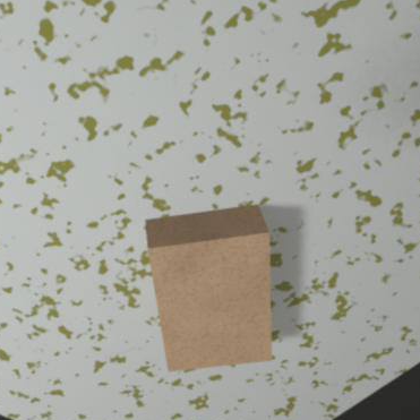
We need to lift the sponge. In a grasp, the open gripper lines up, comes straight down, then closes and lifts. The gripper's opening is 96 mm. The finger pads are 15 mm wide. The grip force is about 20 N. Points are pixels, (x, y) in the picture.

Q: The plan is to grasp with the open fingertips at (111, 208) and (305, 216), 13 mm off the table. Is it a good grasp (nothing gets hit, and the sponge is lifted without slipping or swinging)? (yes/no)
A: no
